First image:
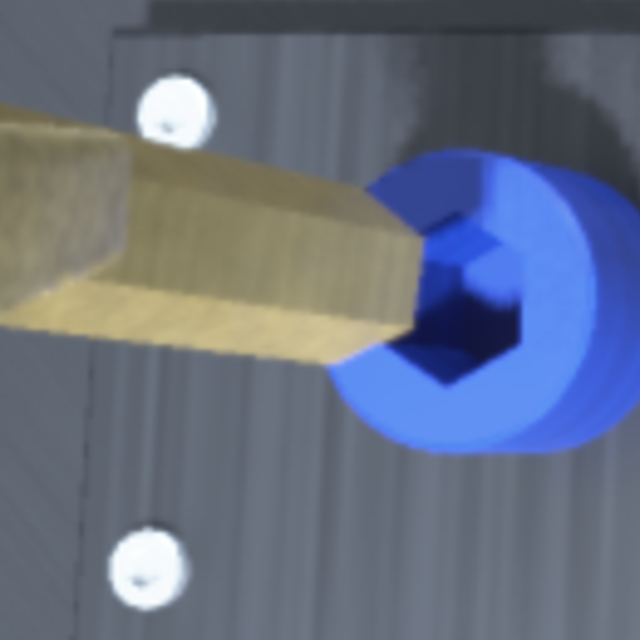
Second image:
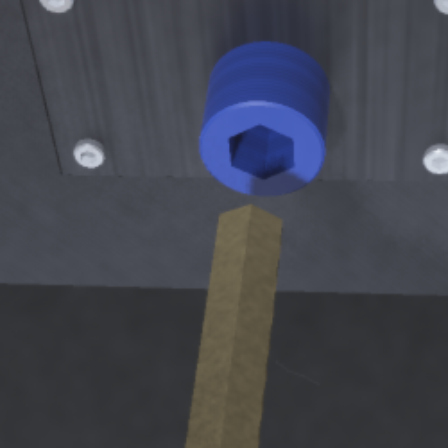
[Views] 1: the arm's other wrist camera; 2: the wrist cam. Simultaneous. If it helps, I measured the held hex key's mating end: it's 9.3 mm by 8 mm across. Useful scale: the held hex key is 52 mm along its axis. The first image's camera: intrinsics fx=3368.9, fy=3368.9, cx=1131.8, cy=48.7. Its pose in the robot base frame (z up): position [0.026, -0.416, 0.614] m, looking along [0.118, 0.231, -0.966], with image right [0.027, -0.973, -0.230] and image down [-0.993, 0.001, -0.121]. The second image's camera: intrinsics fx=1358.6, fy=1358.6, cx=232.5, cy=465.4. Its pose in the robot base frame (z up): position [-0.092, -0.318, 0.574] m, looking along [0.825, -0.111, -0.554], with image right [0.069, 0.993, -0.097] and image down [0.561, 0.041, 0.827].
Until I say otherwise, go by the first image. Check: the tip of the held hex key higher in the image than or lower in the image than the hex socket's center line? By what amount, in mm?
higher, 1 mm
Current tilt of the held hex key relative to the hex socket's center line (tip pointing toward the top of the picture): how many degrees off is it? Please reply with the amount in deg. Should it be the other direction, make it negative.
-1
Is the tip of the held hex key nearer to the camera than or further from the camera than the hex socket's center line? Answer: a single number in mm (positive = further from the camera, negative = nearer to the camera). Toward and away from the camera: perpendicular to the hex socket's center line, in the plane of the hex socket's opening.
0
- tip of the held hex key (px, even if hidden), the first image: (352, 276)
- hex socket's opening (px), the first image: (451, 299)
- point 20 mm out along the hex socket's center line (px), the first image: (281, 279)
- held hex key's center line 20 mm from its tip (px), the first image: (160, 242)
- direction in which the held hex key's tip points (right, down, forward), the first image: [0.22, 0.14, 0.96]
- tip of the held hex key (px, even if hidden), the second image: (250, 226)
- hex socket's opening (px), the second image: (261, 152)
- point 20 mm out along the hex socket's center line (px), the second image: (248, 264)
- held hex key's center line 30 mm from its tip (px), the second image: (226, 418)
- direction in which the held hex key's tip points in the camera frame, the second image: [0.10, -0.84, 0.54]
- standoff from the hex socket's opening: 13 mm
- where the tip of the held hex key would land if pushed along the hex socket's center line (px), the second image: (259, 155)
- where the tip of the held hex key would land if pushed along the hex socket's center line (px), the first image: (457, 289)
